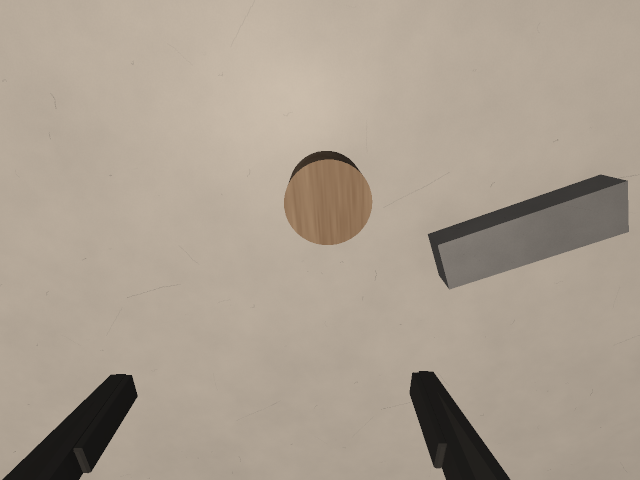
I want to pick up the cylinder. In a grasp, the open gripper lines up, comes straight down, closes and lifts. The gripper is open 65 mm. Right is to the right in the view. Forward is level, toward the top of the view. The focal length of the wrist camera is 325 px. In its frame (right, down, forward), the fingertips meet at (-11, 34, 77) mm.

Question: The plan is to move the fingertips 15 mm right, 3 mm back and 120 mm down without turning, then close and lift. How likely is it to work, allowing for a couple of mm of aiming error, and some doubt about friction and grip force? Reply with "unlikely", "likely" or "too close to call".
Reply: unlikely
